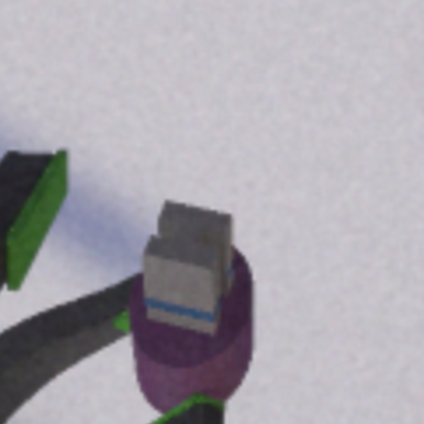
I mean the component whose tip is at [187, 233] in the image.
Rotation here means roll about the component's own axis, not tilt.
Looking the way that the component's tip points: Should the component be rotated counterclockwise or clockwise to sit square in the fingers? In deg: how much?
18° clockwise
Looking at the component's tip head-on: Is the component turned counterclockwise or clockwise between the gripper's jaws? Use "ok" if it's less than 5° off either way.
clockwise
